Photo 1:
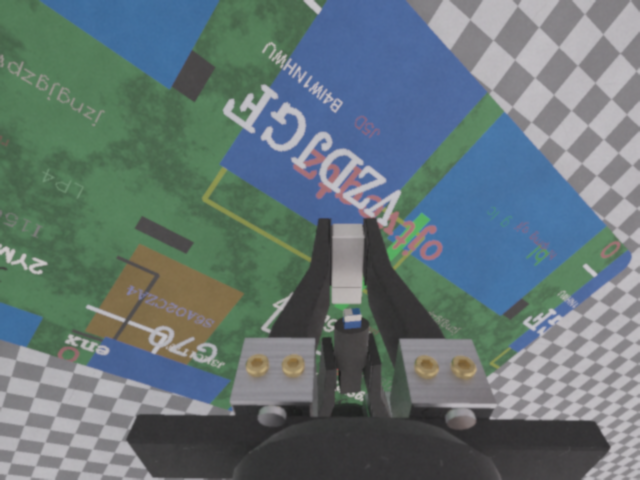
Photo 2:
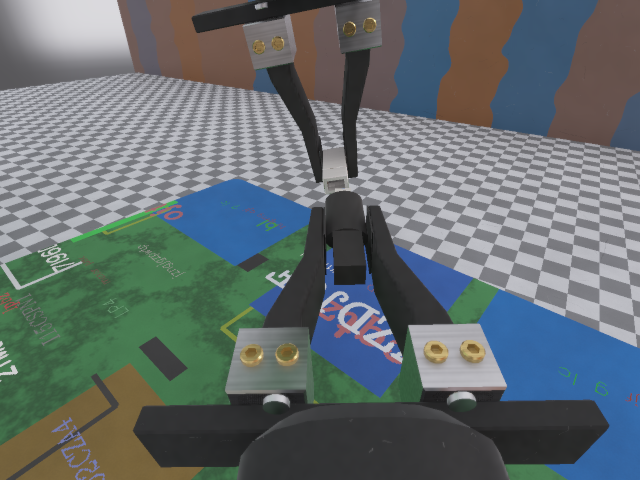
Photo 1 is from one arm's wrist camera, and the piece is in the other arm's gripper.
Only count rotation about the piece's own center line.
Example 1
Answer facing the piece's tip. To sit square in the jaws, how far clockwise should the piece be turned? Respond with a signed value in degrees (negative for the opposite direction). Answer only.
0
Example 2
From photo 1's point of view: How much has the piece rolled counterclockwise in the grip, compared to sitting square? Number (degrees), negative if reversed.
0
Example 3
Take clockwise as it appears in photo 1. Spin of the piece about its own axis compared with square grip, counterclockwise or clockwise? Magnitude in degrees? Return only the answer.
0 deg
